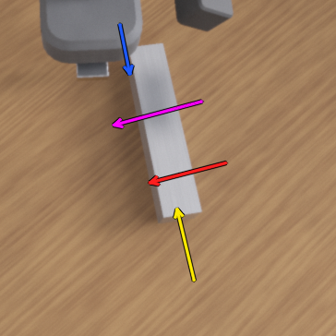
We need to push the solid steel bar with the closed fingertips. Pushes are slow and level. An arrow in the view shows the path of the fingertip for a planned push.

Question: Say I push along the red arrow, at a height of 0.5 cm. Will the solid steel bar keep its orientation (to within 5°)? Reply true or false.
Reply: false

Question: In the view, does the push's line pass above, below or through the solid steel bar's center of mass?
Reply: Below it

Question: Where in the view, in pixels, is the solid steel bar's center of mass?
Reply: [160, 130]
